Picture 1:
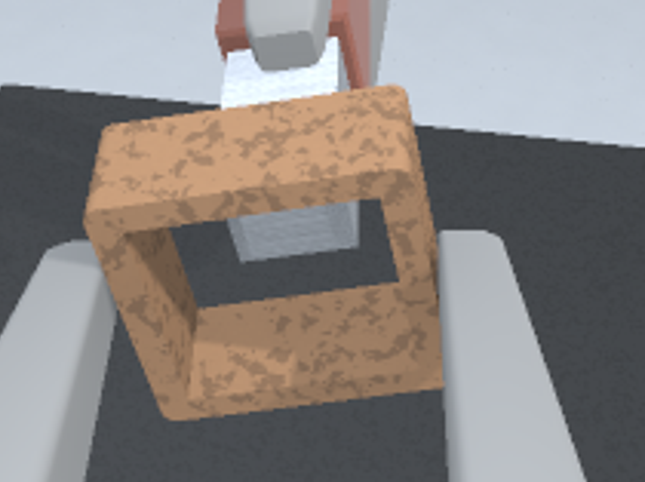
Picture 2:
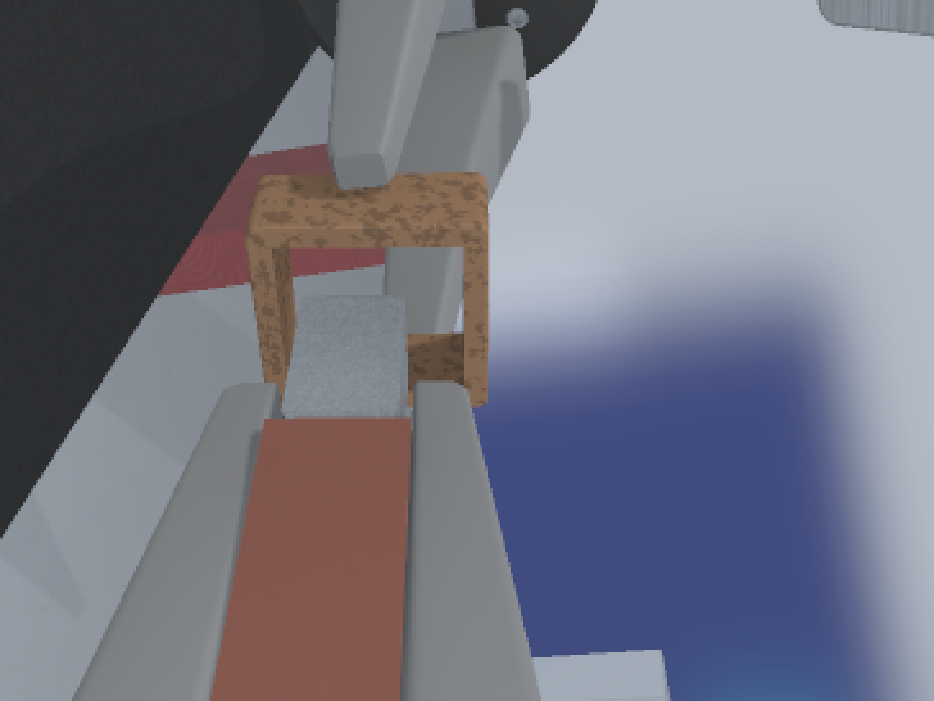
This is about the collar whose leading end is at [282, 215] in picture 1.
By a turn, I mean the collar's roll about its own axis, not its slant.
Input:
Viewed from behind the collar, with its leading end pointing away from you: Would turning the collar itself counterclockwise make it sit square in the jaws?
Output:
No
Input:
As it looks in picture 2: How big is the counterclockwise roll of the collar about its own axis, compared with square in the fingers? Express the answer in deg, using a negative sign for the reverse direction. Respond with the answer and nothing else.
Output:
-8
